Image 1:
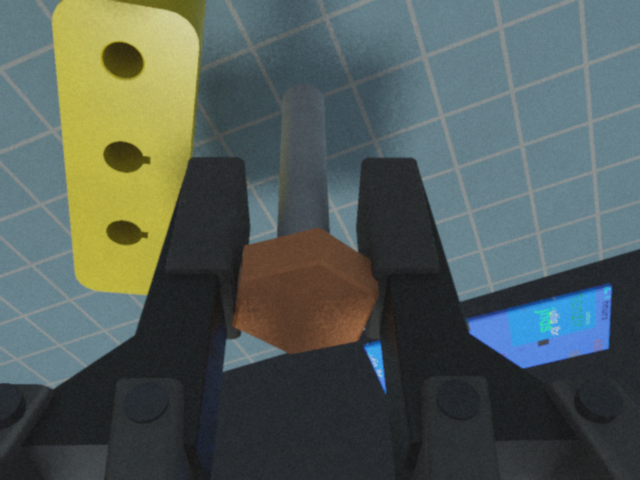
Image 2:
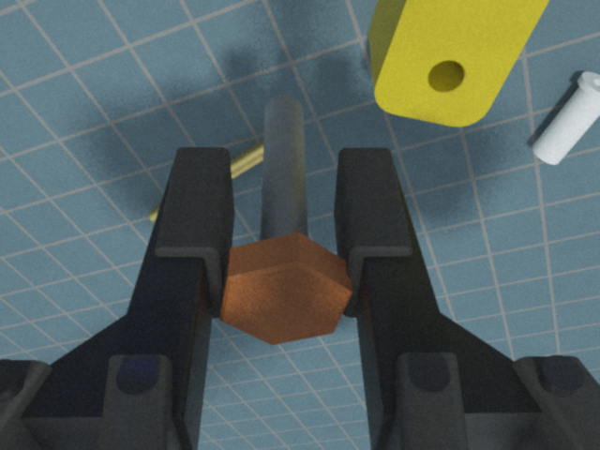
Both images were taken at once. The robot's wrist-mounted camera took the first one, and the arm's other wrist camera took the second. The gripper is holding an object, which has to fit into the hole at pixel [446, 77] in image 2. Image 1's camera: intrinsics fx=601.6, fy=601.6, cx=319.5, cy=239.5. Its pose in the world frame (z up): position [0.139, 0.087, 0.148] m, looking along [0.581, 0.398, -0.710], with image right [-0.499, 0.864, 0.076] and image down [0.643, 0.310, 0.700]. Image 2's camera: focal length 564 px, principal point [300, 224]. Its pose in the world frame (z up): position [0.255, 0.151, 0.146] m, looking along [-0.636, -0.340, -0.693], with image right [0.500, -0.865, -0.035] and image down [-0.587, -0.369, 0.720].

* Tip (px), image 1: [303, 102]
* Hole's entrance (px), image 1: [122, 61]
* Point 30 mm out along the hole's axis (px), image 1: [95, 145]
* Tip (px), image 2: [284, 111]
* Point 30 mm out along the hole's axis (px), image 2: [468, 160]
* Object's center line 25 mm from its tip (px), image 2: [284, 189]
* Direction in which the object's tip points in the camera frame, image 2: [-0.02, -0.71, 0.70]
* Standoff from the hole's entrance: 17 mm
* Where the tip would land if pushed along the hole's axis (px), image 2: [288, 69]
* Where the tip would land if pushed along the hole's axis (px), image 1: [298, 60]

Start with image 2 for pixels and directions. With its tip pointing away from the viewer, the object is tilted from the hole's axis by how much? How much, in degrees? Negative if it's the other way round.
0

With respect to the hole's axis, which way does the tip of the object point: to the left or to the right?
Left

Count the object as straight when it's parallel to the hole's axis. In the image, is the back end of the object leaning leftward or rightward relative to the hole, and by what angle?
Rightward, 3°

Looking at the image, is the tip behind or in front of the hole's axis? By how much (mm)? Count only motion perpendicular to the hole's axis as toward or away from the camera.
7 mm in front

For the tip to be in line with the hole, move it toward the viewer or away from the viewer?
Away
